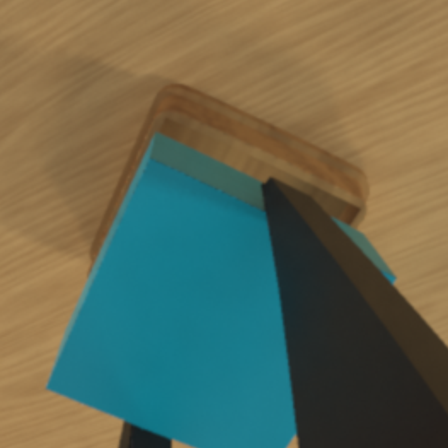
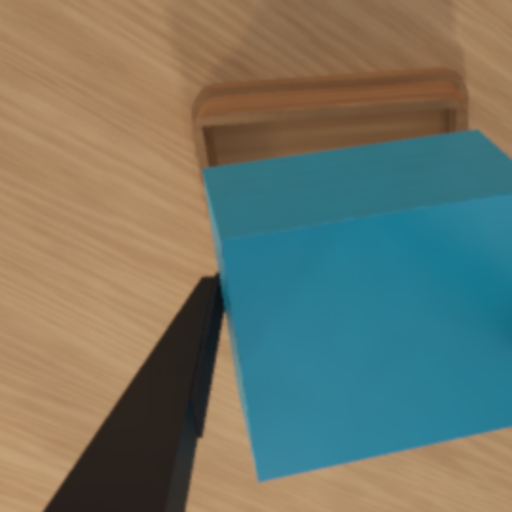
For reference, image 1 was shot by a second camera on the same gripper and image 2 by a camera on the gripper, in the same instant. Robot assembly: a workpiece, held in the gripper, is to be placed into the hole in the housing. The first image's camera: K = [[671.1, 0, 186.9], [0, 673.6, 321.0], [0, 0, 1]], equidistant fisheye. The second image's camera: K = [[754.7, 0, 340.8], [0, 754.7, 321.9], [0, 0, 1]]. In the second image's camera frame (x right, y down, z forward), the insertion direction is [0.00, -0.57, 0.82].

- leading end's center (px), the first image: (211, 281)
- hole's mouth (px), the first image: (220, 245)
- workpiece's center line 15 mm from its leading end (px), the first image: (213, 307)
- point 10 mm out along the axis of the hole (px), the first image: (217, 265)
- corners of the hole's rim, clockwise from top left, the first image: (165, 117), (361, 208), (264, 351), (93, 280)
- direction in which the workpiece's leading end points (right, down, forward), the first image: [-0.01, -0.44, 0.90]
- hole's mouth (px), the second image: (337, 230)
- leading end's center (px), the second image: (349, 269)
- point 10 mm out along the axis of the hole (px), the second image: (337, 250)
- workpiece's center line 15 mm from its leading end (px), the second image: (368, 306)
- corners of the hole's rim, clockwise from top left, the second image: (201, 126), (455, 108), (452, 319), (239, 331)
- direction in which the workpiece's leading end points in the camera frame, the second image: [-0.25, -0.55, 0.80]
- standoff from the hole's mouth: 23 mm
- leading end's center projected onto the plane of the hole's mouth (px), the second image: (348, 221)
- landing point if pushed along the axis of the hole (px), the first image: (217, 234)
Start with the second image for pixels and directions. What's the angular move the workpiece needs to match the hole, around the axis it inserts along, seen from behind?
2 degrees counterclockwise
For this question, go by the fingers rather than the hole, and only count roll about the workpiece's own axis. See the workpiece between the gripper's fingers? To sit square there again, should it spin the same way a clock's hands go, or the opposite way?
It should spin the same way as a clock's hands, by 3°.
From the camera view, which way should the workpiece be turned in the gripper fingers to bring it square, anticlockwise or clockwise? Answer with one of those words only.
clockwise
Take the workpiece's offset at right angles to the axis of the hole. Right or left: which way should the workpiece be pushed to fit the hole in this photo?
It should be pushed to the left.
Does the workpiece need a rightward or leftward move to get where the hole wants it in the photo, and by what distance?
Leftward, 3 mm
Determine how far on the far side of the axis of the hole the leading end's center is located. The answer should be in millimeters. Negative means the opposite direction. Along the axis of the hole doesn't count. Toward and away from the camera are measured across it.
-2
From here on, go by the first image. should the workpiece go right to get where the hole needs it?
yes
